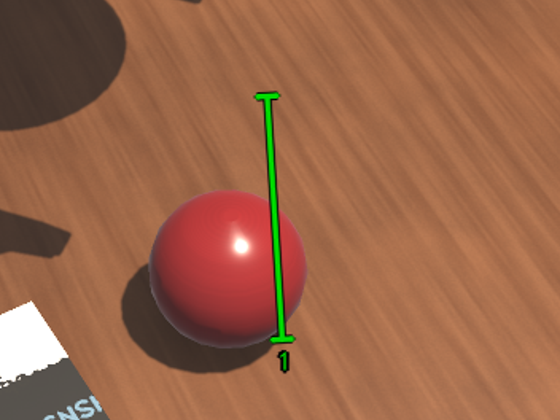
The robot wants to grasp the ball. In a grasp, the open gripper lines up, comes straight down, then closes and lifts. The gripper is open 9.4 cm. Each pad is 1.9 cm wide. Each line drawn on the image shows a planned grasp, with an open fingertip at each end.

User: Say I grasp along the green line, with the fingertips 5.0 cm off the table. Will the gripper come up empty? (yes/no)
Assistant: yes
